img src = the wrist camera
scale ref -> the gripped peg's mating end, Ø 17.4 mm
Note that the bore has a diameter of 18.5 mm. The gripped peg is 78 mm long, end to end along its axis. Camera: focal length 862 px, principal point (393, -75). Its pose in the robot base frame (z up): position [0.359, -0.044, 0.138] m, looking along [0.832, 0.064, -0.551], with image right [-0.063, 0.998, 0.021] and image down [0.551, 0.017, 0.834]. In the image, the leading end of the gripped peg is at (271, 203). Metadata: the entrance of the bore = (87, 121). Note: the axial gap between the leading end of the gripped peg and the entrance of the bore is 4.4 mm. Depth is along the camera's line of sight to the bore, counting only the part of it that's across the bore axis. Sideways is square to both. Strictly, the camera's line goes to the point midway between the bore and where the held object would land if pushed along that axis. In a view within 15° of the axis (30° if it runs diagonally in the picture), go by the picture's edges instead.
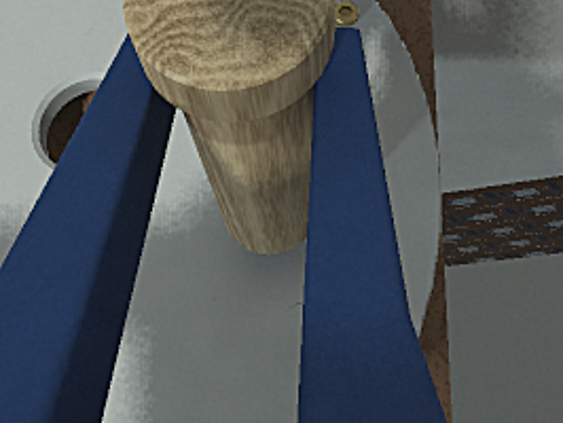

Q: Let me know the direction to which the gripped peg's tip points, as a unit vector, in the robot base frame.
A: [1.00, 0.00, 0.00]
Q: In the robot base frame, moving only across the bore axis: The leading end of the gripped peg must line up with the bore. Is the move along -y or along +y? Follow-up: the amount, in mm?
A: -y, 36.2 mm
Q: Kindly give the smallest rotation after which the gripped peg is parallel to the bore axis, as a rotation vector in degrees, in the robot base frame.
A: [0, 0, 0]
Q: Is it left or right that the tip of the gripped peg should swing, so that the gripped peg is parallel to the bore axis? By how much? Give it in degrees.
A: 0°
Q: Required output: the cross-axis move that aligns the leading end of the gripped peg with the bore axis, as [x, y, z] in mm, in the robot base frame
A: [0.0, -36.2, -16.8]
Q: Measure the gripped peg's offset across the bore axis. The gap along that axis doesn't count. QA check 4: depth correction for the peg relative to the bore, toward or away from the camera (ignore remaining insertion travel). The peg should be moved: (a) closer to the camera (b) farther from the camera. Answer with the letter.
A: b
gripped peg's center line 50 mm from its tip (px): (250, 95)
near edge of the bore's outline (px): (104, 163)
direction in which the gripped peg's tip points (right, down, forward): [-0.06, 0.55, 0.83]
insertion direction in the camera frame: [-0.06, 0.55, 0.83]
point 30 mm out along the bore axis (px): (44, 55)
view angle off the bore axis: 25°
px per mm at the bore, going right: 5.6
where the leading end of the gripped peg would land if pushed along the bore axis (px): (273, 210)
